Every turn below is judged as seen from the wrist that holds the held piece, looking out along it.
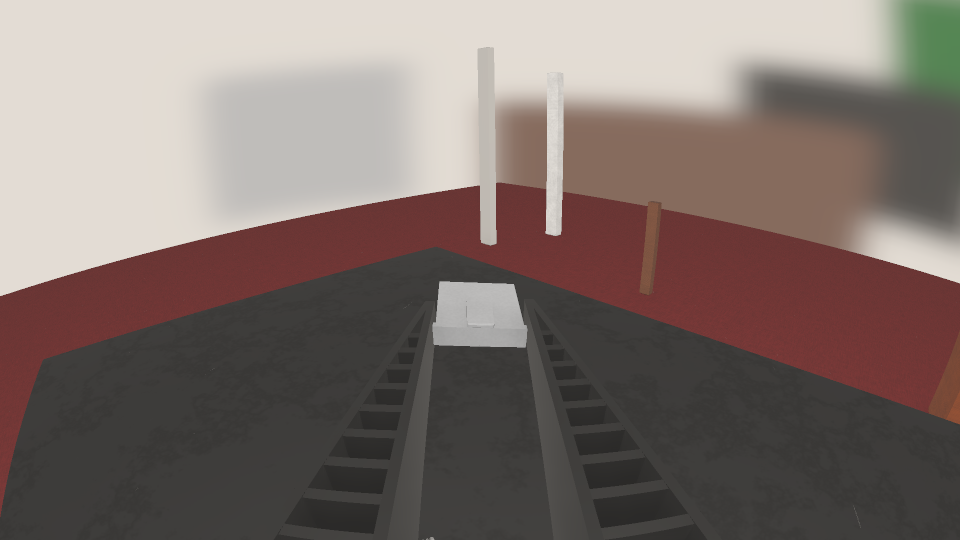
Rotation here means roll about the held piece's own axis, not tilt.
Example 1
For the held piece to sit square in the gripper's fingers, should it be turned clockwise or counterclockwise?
Counterclockwise
